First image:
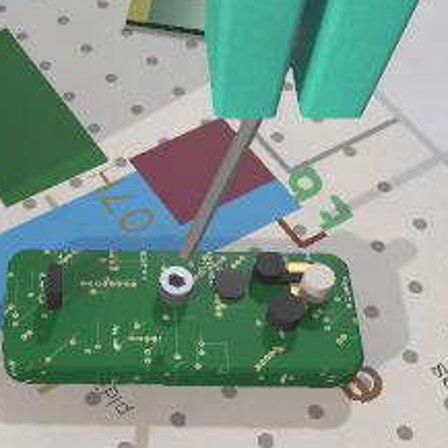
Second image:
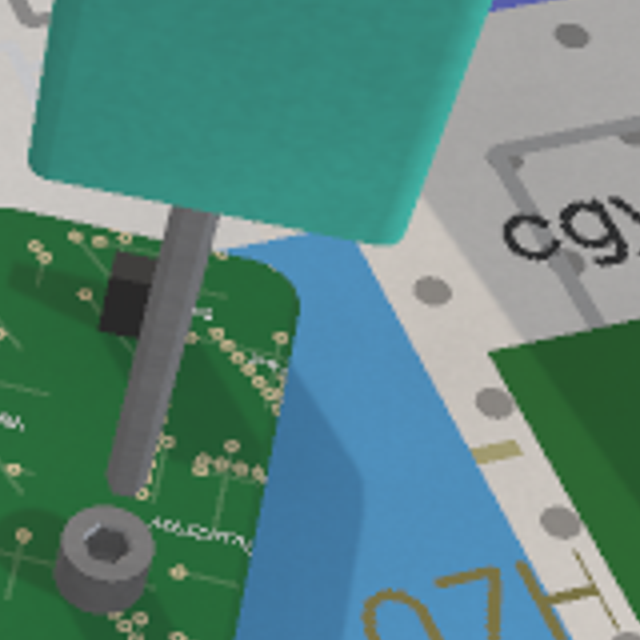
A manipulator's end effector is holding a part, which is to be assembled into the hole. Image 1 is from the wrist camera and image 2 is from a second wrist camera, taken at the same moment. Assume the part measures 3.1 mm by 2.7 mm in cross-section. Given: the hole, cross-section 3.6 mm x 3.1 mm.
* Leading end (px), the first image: [185, 255]
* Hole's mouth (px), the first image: [176, 280]
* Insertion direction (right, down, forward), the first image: [0.00, 0.55, 0.83]
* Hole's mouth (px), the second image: [108, 543]
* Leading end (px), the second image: [125, 480]
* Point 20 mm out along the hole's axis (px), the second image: [148, 384]
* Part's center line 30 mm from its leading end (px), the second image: [179, 272]
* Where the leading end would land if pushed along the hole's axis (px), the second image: [107, 552]
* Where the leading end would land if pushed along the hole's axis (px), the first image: [180, 279]

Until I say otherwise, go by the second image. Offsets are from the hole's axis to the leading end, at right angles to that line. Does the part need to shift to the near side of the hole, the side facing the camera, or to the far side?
far

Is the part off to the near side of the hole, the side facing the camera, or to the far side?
near

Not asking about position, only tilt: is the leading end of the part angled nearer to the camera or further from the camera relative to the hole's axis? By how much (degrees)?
Further, 10°

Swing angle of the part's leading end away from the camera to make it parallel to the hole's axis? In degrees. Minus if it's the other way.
-10

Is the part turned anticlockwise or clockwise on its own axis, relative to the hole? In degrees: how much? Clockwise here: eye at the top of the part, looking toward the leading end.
Can't tell exactly from this view: probably between 16° clockwise and 14° anticlockwise. A closer look or another angle would help.
